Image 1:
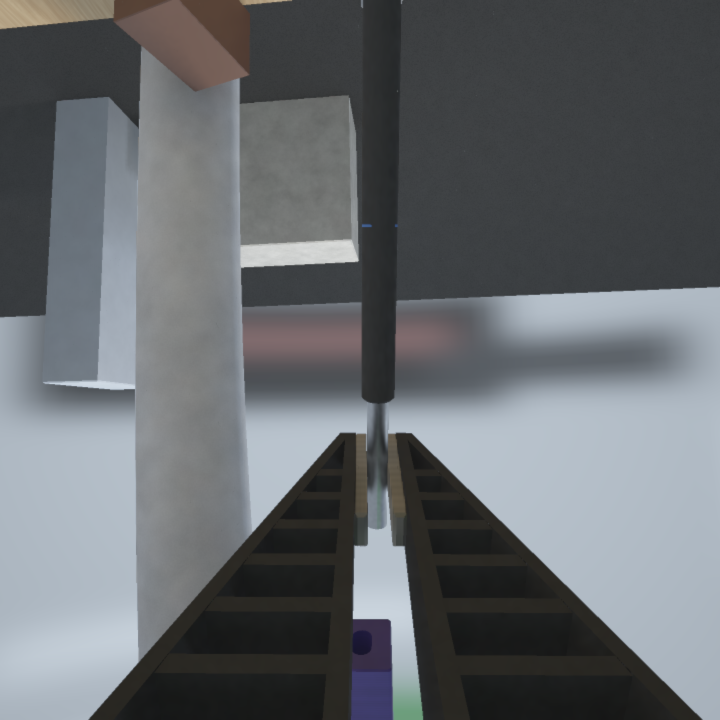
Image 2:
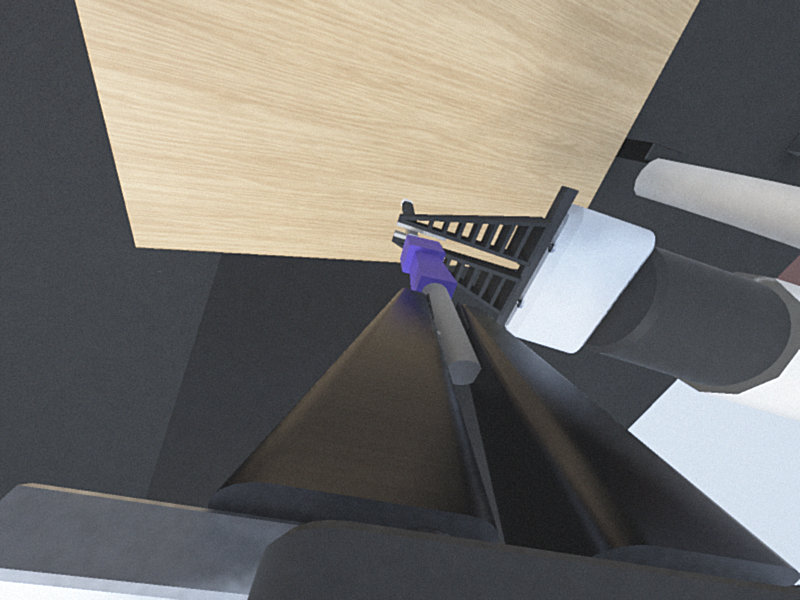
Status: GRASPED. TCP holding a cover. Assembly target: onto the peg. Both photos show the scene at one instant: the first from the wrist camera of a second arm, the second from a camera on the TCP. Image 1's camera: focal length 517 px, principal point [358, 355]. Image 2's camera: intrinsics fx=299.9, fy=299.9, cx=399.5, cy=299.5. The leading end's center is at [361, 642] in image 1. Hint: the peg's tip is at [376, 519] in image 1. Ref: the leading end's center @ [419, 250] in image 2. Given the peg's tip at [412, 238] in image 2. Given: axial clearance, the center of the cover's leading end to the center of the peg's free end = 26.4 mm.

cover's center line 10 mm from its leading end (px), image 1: [362, 687]
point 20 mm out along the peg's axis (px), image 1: [375, 611]
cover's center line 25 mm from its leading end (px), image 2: [428, 276]
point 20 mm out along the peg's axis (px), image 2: [414, 251]
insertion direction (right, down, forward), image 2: [-0.01, -0.47, 0.88]
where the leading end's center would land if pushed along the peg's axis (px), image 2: [416, 233]
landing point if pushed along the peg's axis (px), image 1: [361, 522]
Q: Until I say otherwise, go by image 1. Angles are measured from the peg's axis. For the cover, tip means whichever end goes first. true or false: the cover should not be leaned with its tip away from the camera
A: true
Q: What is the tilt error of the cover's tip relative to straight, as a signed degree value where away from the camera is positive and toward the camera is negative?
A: +5°
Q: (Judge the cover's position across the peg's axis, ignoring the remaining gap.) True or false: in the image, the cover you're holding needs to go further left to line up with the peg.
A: False
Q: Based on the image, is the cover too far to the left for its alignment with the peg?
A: Yes
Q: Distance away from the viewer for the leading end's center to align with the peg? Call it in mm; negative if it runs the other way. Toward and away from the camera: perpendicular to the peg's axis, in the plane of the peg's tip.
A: 1.0
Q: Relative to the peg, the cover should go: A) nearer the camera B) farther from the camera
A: B
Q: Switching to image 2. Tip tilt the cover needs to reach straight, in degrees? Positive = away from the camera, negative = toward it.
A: +4°
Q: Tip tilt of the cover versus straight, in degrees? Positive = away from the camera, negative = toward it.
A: -4°
